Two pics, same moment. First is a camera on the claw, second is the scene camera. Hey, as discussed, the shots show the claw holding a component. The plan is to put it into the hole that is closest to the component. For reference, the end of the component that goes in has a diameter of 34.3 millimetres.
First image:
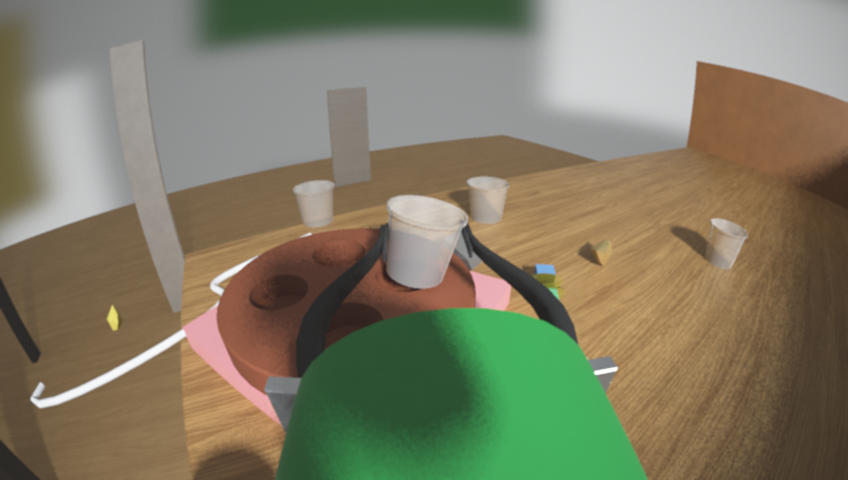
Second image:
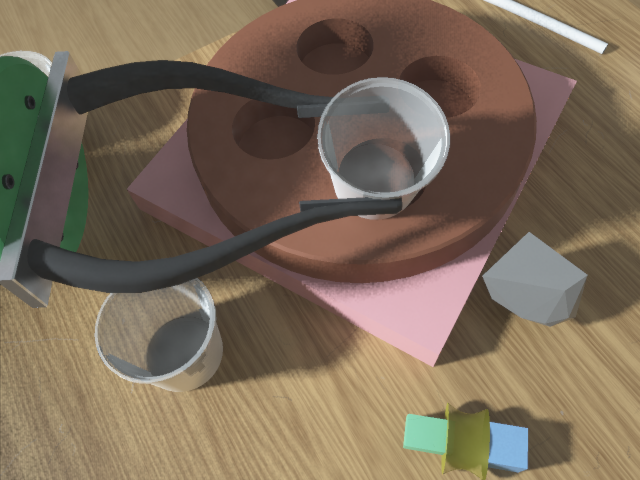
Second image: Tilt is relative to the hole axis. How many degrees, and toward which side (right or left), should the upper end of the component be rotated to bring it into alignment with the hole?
3° to the left
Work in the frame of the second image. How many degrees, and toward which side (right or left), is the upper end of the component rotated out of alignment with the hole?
3° to the right
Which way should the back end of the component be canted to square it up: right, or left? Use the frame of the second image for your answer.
It should be canted left.
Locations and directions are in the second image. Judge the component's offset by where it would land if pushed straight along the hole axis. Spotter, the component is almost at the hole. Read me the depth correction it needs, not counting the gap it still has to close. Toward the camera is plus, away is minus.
-6.0 mm
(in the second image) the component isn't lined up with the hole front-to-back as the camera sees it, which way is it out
forward, toward the camera
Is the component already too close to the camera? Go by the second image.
Yes
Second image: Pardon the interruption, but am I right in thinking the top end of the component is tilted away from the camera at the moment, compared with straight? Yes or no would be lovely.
No
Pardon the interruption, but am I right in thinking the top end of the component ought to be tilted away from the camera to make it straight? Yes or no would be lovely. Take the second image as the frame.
Yes
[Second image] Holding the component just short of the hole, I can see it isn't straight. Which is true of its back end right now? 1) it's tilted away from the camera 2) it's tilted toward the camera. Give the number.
2
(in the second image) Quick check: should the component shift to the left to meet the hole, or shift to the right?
It should shift to the right.
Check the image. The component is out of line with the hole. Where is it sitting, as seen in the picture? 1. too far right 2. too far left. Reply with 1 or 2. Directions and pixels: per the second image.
2
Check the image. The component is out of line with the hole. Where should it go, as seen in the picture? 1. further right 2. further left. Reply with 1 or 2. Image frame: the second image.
1
